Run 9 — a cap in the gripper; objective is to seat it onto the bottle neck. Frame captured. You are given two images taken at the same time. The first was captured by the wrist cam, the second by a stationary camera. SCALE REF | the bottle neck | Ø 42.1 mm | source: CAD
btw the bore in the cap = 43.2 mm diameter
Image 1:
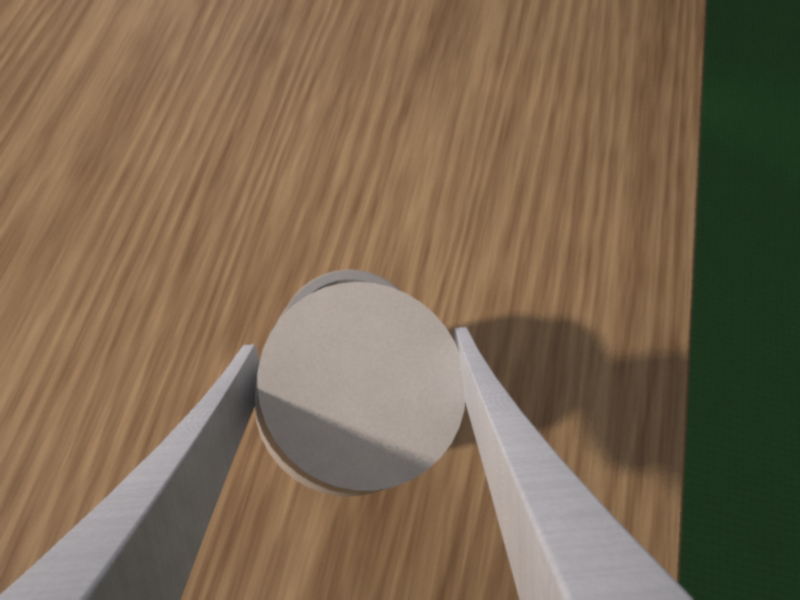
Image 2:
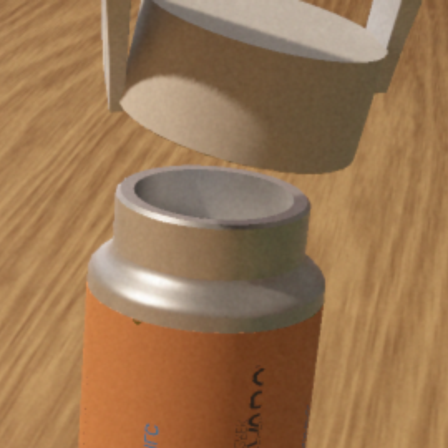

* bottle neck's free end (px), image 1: (350, 331)
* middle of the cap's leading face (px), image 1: (349, 399)
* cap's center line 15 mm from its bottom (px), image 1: (360, 386)
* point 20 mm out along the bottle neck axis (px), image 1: (350, 306)
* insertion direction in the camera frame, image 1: [-0.08, 0.39, 0.92]
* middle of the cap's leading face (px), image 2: (236, 126)
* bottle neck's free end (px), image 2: (213, 193)
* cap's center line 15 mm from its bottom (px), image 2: (257, 51)
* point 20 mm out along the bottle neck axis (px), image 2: (221, 100)
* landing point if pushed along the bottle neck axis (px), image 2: (226, 234)
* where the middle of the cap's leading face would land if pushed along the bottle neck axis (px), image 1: (349, 418)
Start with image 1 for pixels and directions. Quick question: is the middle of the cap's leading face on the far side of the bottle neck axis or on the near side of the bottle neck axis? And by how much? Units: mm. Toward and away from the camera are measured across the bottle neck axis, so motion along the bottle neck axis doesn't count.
26 mm to the near side
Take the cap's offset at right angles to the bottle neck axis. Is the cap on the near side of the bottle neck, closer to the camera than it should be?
Yes
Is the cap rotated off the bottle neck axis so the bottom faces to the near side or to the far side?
far side
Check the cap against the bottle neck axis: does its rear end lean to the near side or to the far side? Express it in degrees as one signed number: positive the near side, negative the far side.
2
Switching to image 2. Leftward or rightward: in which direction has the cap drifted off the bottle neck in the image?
Rightward
